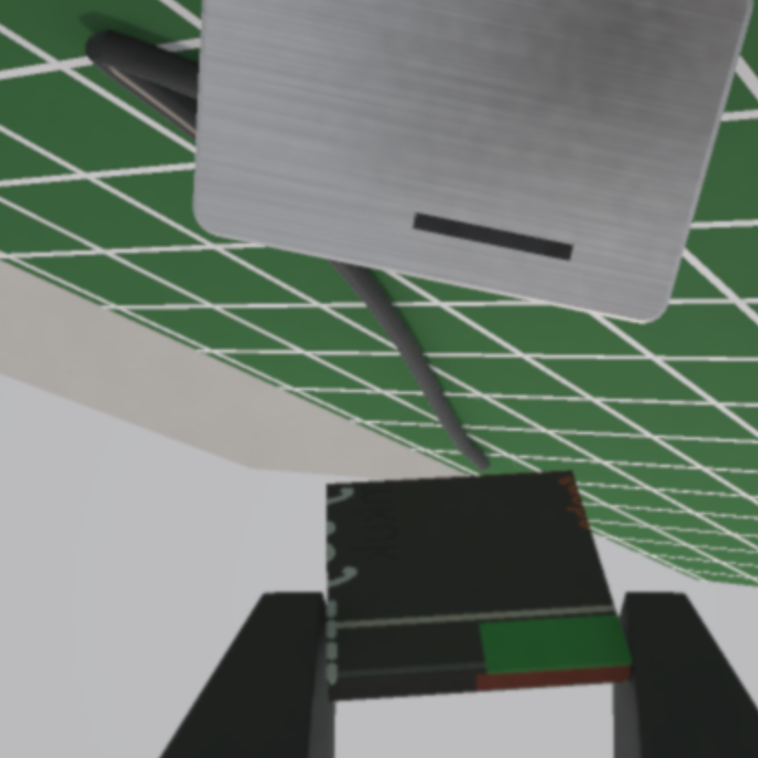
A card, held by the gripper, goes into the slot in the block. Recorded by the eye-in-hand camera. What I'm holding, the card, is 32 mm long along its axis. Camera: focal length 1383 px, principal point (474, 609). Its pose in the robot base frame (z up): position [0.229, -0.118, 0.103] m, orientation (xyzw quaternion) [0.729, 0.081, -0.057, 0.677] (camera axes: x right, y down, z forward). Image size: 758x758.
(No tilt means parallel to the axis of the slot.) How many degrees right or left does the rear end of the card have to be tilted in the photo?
10° left.

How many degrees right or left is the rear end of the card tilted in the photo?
10° right.

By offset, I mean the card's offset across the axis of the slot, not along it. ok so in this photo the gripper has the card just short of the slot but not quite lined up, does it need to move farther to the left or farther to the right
farther to the left

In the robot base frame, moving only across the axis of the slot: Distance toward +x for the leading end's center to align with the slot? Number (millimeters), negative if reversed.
-1.6

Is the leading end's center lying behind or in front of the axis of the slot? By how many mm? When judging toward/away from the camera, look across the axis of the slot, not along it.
in front, 12.4 mm

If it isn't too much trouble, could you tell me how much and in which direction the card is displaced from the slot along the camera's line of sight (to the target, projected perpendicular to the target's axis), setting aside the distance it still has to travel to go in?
12.4 mm toward the camera

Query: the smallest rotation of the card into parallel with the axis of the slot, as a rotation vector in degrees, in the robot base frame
[6, -7, 7]

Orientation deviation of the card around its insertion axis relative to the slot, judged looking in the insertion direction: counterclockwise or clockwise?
counterclockwise

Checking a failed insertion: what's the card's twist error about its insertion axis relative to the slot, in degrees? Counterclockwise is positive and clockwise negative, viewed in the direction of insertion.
11°

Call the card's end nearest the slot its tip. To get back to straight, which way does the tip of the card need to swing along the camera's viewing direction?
Toward the camera

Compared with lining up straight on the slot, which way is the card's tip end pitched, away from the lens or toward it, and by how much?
Away from the lens, 6°
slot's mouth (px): (492, 236)
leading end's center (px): (449, 485)
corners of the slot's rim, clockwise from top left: (414, 211), (573, 244), (570, 261), (412, 228)
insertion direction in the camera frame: [0.10, -0.62, 0.78]
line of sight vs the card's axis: 29 degrees
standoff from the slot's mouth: 87.2 mm
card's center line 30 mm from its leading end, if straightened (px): (407, 688)
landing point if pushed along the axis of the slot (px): (518, 160)
